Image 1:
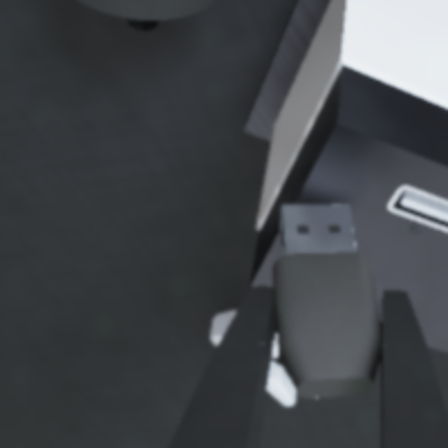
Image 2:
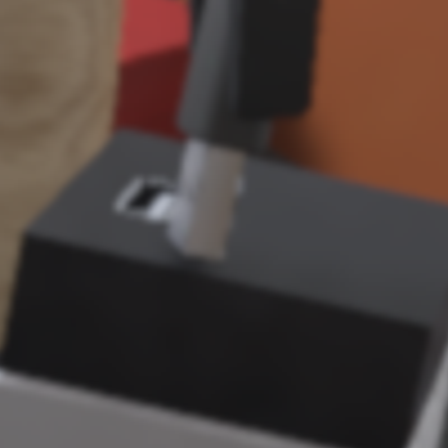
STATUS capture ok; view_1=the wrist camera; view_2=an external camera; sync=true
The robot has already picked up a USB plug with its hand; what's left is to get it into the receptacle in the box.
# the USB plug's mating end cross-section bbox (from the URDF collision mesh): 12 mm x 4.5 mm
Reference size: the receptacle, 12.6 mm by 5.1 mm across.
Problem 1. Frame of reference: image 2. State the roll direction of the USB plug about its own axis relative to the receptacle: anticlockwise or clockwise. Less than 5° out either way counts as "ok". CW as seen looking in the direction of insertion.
anticlockwise
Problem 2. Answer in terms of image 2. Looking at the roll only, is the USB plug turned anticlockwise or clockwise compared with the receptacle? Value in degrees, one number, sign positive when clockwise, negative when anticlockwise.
-18
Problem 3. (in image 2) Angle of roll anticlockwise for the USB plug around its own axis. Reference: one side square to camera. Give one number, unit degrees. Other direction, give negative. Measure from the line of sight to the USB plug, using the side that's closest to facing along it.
10
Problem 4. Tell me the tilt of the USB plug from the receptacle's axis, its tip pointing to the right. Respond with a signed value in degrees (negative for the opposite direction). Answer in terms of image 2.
-2
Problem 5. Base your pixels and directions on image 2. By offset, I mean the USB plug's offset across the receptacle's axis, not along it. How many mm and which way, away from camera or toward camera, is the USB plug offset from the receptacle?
19.2 mm toward the camera.
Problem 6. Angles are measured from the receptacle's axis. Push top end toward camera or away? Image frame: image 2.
toward
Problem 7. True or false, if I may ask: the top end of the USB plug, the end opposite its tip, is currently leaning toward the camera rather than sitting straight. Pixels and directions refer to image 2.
False
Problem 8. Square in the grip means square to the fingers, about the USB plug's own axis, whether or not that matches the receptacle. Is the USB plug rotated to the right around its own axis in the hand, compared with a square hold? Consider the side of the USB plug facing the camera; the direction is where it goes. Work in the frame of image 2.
no
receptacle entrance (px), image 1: [429, 210]
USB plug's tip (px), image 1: [314, 212]
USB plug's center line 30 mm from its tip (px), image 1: [332, 361]
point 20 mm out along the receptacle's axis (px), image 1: [430, 298]
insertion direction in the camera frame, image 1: [0.03, -0.78, 0.62]
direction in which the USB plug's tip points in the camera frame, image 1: [-0.14, -0.83, 0.54]
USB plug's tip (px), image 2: [194, 248]
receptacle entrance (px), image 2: [153, 198]
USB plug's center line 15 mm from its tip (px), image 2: [226, 113]
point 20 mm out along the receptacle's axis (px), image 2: [185, 31]
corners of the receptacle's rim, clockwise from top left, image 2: [144, 179], [186, 189], [163, 218], [119, 208]
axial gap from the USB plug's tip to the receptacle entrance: 1.3 mm
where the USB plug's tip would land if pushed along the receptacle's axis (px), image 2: [192, 259]
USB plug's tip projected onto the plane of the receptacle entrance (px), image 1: [315, 207]
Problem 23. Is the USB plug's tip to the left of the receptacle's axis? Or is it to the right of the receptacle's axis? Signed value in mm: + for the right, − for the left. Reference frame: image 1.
-19.9
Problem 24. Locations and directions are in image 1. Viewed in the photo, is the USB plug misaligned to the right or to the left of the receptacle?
Left
